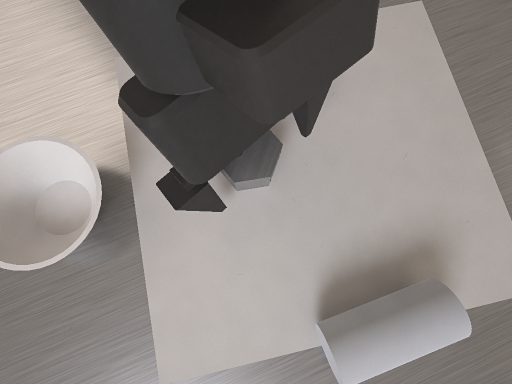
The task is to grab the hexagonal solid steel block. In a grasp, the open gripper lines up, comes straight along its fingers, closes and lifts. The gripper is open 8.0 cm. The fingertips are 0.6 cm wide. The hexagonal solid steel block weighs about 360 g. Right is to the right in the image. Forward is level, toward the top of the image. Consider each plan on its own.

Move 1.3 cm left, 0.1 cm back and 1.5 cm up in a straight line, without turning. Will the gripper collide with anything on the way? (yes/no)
no

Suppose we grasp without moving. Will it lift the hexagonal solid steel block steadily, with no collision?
Yes

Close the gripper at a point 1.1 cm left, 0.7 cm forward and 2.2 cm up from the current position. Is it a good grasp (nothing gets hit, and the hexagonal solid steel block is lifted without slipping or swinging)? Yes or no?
No
